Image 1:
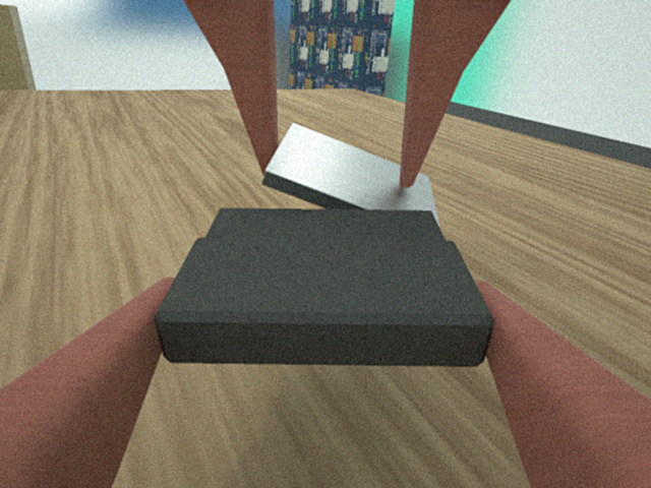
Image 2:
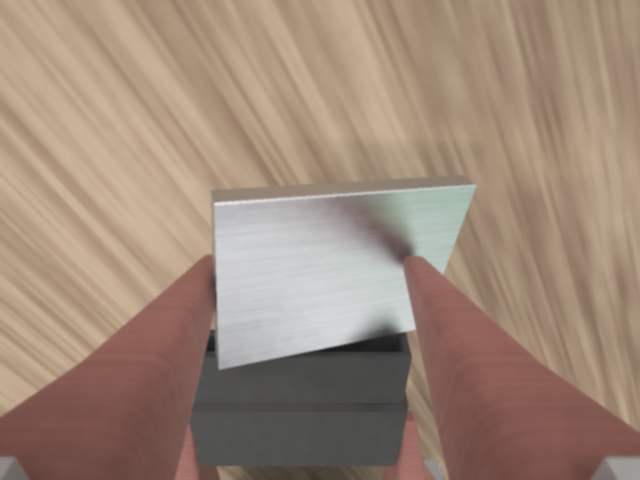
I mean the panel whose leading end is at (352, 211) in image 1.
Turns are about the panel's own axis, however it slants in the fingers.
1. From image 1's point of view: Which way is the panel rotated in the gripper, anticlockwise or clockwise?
Clockwise
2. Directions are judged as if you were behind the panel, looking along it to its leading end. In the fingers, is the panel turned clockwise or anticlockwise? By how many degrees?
Anticlockwise, 19°
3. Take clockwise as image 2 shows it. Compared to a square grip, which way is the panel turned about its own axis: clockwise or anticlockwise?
Anticlockwise
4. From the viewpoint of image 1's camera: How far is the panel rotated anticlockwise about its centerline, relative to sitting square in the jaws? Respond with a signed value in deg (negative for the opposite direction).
-19
